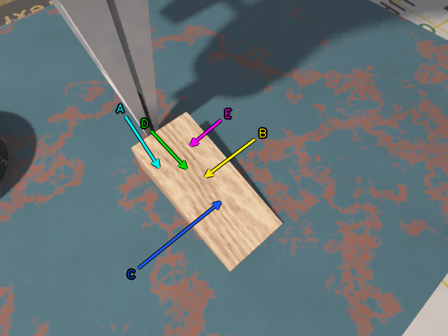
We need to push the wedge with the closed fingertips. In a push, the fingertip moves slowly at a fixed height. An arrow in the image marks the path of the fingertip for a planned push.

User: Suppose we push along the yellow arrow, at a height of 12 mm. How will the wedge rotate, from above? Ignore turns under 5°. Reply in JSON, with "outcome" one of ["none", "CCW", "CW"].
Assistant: {"outcome": "CW"}
